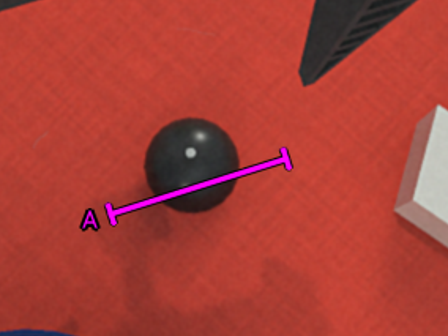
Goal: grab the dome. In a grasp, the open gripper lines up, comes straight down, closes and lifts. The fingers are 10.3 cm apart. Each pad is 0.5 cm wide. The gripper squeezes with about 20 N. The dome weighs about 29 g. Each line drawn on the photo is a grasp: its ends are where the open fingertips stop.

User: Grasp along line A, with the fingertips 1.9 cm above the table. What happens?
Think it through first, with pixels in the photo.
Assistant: Open fingertips: (111, 214) and (286, 158)
Way in: clear.
The fingers overlap it by 0.6 cm from their tips.
They meet a corner or a slope.
That's too steep for friction to hold.
Answer: It slips out of the fingers as they lift.
